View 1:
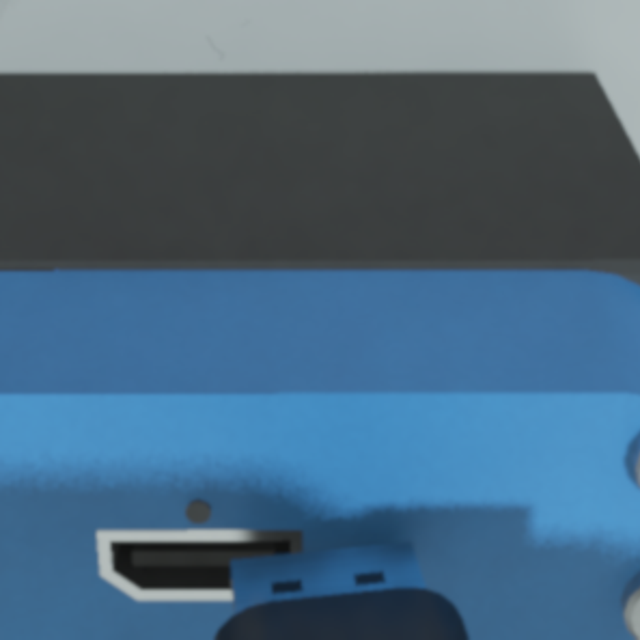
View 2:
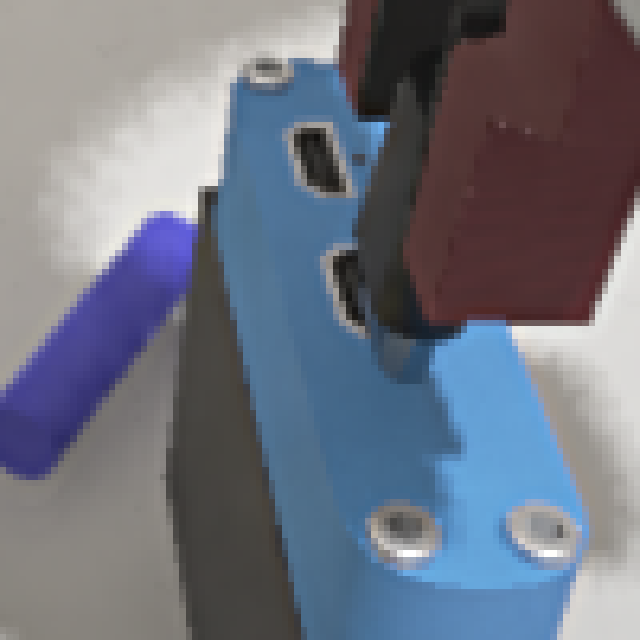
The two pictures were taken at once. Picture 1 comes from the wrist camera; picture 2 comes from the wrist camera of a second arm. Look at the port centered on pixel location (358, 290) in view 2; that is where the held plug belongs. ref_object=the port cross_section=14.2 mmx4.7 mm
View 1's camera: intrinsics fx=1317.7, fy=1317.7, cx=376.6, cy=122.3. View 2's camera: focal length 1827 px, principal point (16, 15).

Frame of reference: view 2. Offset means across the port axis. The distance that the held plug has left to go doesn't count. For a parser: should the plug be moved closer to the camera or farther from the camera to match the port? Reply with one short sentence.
It should be moved farther from the camera.
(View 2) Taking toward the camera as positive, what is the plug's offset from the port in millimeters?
8.8 mm
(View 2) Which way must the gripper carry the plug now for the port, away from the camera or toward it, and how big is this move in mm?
Away from the camera, 8.8 mm.
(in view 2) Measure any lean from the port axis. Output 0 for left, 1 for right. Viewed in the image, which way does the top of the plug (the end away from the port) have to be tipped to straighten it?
0
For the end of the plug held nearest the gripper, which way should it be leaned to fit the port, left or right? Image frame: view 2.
left
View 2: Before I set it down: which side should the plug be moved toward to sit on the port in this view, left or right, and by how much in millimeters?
Left, 3.9 millimeters
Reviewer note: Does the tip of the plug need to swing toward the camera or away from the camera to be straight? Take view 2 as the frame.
The tip needs to swing 8° toward the camera.
